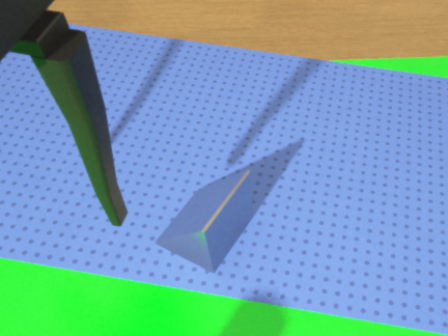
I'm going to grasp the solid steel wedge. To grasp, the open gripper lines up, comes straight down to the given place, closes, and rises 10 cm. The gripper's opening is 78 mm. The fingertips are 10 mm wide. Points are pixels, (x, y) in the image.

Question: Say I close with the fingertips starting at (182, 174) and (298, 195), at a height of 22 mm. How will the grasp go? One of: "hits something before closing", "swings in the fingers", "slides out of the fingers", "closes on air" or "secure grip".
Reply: slides out of the fingers
